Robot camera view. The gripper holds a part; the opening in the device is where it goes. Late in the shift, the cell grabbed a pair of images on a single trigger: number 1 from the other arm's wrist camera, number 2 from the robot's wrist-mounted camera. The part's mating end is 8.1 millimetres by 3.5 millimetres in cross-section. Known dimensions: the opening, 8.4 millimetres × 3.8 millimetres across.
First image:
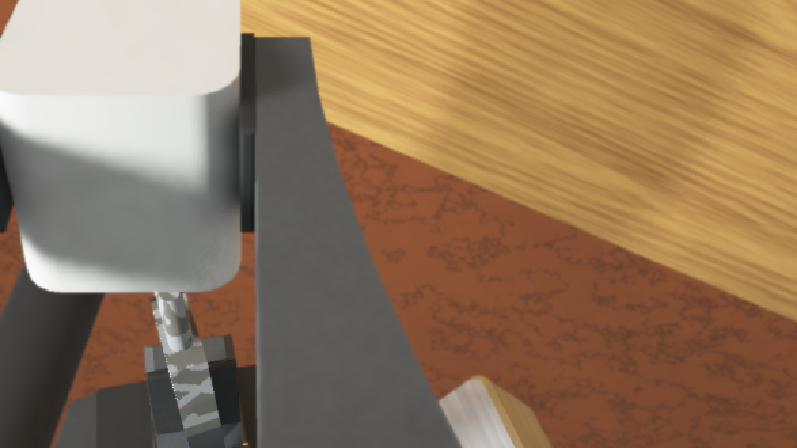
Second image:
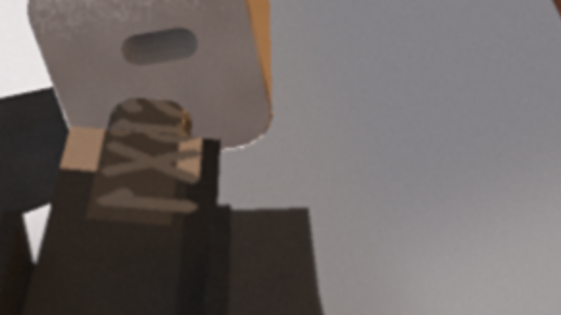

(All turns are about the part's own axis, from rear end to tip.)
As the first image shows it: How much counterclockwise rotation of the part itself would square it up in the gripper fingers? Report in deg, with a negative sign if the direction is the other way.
-8
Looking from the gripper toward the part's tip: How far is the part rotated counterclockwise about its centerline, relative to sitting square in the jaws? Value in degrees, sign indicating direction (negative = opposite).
-8
